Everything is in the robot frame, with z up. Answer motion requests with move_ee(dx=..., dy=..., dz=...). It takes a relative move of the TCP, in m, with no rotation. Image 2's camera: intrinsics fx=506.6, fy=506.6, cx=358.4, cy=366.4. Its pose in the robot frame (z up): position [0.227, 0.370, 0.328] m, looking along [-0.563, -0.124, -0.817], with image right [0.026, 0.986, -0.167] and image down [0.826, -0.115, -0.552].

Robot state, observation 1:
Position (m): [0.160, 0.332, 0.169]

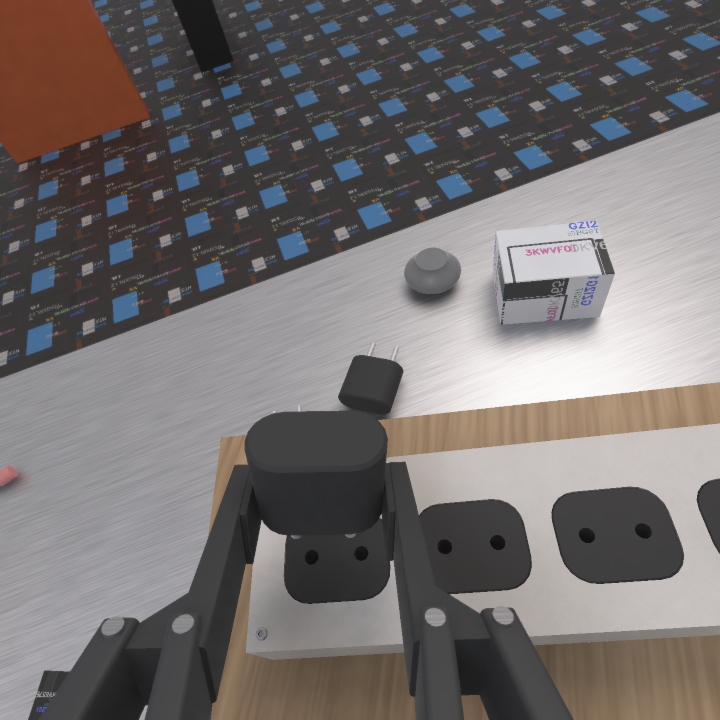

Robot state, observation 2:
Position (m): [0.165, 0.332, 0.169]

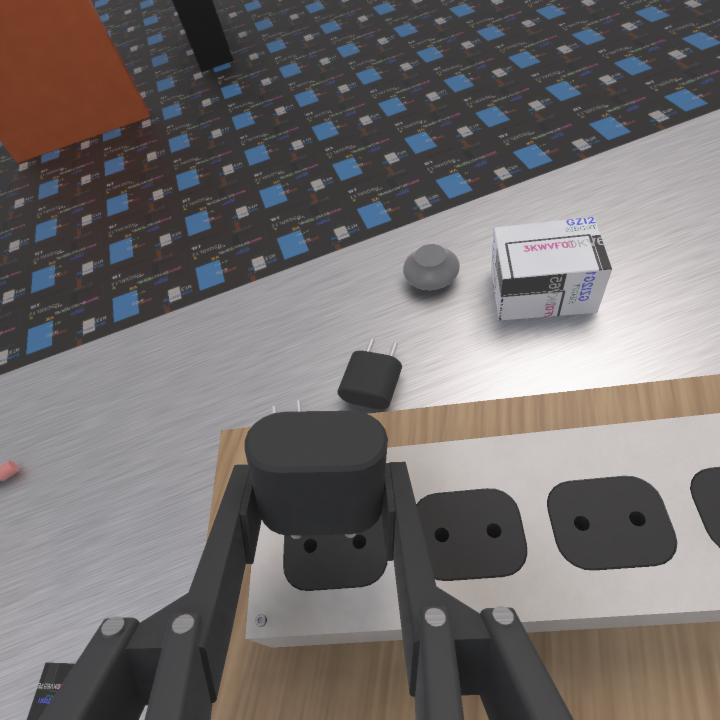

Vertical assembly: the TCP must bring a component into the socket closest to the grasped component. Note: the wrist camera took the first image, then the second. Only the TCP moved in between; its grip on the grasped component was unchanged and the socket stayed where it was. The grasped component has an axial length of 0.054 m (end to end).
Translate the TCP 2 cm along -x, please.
move_ee(dx=-0.020, dy=0.000, dz=0.000)
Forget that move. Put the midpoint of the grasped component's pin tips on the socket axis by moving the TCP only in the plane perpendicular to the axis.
move_ee(dx=0.000, dy=0.001, dz=0.000)
